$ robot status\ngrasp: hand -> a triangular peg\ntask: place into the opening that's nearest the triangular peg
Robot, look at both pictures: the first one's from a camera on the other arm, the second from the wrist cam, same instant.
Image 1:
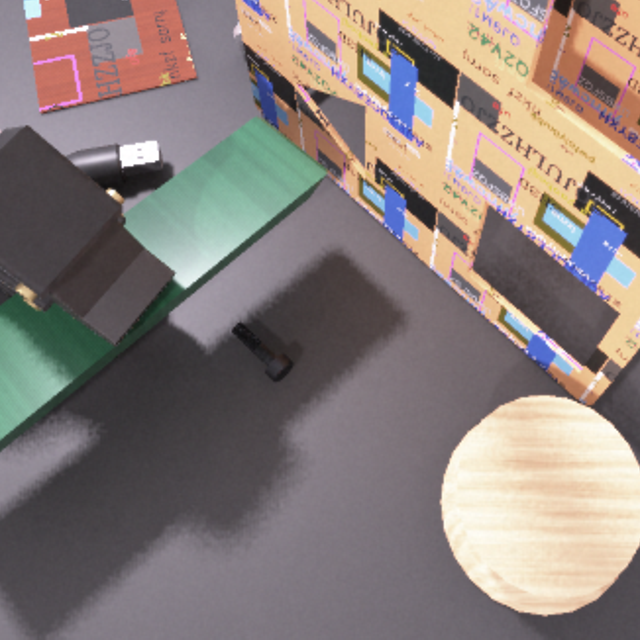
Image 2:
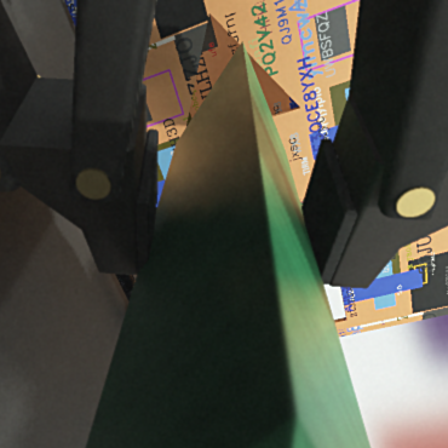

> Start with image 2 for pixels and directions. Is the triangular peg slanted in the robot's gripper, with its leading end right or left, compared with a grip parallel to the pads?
right
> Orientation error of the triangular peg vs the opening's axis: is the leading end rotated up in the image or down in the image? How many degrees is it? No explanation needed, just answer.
up, 1°
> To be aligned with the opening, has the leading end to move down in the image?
no
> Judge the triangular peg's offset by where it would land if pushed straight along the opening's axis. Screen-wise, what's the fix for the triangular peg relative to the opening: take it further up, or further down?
Take it further up on the screen.
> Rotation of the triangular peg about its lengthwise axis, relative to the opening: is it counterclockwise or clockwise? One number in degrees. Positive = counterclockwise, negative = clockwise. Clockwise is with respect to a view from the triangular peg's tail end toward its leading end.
-22
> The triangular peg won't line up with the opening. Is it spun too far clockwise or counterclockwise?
It's spun 22° too far clockwise.
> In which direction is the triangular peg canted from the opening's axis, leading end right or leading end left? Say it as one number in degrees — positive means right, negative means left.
2
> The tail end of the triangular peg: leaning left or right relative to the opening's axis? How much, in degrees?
left, 2°
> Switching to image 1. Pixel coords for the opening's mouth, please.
(339, 123)
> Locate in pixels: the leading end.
(300, 160)
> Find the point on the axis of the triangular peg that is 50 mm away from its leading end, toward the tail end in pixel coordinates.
(156, 274)
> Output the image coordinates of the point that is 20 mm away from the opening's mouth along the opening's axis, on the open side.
(288, 162)
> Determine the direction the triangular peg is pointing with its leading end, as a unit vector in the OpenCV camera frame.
[0.69, -0.60, 0.40]
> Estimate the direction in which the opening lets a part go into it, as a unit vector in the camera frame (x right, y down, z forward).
[0.69, -0.58, 0.43]
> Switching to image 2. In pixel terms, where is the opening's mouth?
(230, 92)
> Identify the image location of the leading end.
(234, 113)
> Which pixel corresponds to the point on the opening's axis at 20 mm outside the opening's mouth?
(233, 108)
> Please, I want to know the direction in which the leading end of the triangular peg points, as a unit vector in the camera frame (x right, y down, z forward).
[0.11, -0.57, 0.81]
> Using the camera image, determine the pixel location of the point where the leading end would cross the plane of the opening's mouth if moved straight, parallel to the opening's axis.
(231, 99)
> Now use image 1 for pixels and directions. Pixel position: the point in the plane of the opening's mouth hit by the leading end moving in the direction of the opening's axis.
(344, 127)
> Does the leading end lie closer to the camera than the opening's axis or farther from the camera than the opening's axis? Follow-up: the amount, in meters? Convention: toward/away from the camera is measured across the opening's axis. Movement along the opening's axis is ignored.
closer, 0.0008 m
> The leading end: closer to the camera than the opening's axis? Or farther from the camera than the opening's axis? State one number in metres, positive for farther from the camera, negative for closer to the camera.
-0.0008
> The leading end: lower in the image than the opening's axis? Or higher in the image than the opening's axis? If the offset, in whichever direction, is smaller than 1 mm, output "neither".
lower
